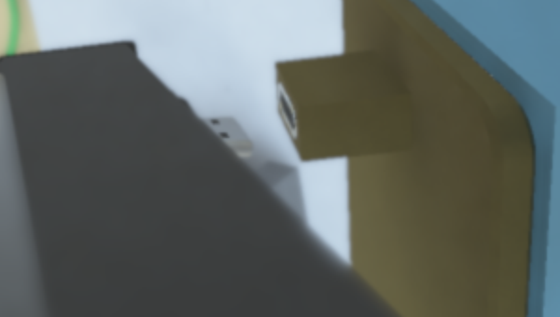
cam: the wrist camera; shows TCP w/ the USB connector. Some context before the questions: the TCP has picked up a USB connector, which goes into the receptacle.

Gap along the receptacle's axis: 7.3 mm
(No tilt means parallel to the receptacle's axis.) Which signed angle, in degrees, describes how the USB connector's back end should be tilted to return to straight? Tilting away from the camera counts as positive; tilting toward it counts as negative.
+13.7°
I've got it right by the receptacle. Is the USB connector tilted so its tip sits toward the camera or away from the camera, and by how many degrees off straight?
Tip away from the camera, 13.7°
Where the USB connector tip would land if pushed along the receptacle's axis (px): (296, 129)
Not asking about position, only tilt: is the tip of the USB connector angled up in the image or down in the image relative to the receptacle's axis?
Down
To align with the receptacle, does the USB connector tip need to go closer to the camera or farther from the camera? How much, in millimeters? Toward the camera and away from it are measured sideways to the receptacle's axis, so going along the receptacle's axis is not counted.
4.6 mm farther
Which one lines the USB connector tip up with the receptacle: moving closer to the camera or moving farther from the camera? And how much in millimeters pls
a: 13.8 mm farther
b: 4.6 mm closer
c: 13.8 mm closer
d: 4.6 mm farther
d
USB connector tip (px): (242, 135)
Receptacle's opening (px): (287, 109)
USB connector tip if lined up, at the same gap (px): (235, 115)
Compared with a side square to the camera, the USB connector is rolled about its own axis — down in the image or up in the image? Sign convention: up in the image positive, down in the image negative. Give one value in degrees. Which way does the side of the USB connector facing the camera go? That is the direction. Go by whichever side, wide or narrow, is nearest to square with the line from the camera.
-29.6
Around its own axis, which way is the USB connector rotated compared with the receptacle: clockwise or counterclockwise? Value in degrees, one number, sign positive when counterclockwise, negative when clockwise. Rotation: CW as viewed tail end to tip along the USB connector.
0.0
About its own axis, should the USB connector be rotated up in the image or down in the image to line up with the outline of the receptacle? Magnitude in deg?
0.0°
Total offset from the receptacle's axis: 5.4 mm
